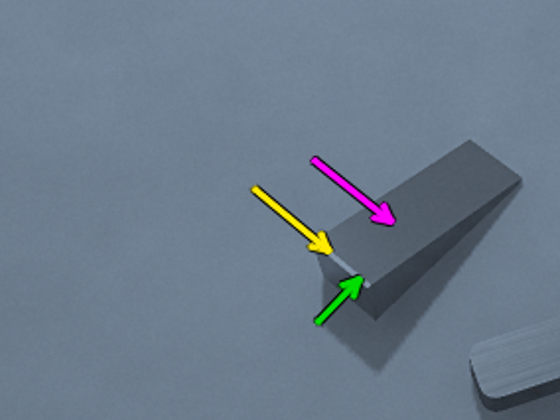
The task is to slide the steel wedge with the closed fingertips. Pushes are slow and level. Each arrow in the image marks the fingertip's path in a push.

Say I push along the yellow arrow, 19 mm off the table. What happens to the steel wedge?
It slides, and turns counterclockwise by about 10° (seen from above).
